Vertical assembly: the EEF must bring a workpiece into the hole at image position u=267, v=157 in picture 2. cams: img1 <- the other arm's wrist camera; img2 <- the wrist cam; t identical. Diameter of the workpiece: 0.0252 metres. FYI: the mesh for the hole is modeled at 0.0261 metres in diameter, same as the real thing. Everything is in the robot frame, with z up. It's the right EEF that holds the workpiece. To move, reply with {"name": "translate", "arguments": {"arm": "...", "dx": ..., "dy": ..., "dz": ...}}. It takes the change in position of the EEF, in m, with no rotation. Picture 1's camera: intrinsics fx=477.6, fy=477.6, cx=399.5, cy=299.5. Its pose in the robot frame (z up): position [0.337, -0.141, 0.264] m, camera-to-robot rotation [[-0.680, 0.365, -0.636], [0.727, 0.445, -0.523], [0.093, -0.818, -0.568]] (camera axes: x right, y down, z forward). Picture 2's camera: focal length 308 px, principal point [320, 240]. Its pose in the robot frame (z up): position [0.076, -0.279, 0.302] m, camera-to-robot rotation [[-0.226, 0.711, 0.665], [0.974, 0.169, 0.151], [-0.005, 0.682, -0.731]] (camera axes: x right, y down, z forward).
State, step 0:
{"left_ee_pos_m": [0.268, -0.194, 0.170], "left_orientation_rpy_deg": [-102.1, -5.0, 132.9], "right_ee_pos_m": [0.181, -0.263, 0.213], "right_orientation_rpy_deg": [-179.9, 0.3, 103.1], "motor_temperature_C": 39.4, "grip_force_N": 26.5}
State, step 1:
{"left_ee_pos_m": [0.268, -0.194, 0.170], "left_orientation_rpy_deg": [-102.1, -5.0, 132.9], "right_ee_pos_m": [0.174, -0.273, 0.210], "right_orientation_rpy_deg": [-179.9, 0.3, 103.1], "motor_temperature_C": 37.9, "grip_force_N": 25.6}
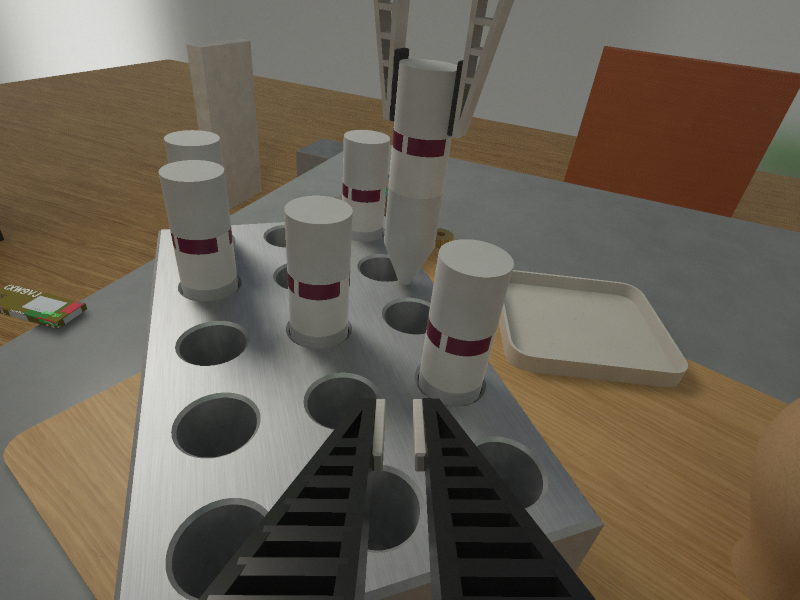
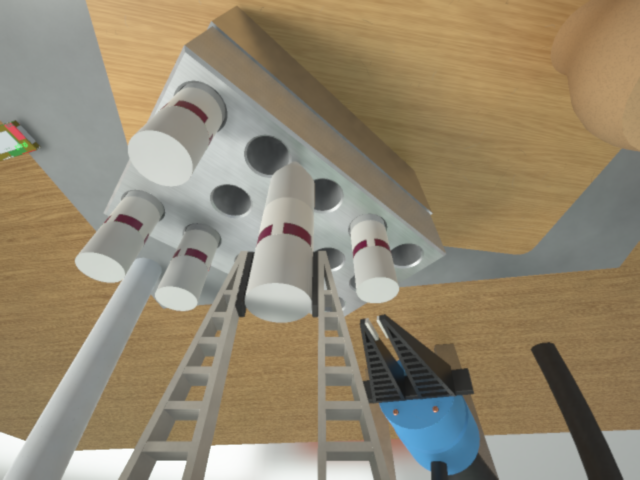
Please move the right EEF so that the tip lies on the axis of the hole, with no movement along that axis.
{"name": "translate", "arguments": {"arm": "right", "dx": -0.002, "dy": -0.017, "dz": 0.000}}
